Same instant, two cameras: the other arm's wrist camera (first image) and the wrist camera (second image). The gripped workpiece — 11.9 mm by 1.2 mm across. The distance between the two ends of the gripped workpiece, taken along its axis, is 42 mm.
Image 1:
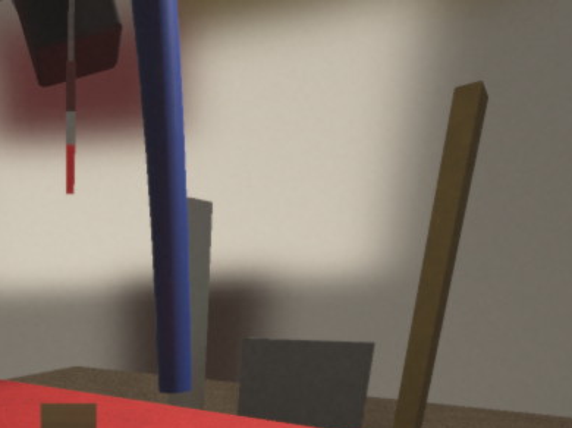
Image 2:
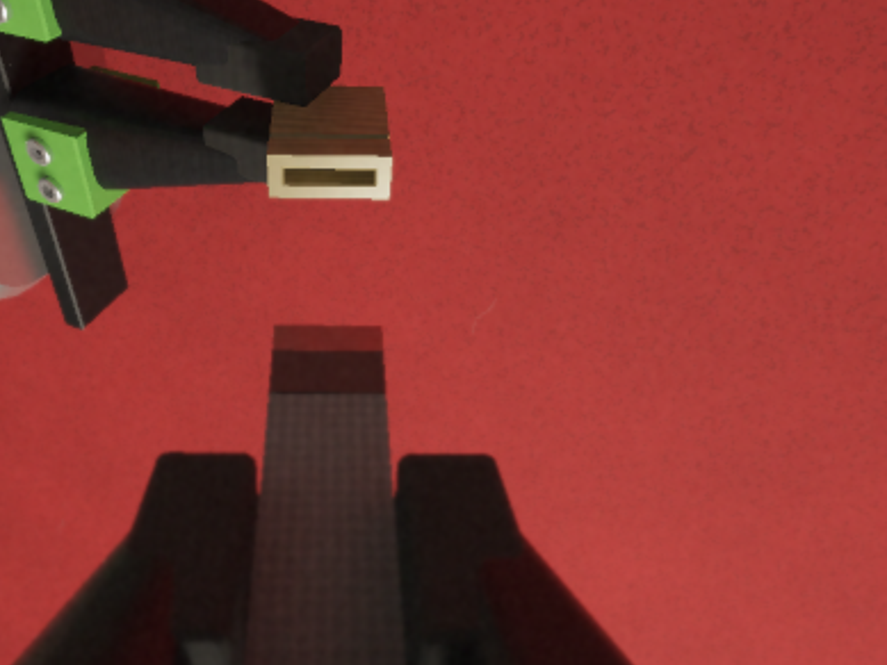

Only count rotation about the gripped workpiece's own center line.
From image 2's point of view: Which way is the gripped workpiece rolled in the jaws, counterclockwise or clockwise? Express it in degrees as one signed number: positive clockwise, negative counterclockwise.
0
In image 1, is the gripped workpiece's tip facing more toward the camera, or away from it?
toward
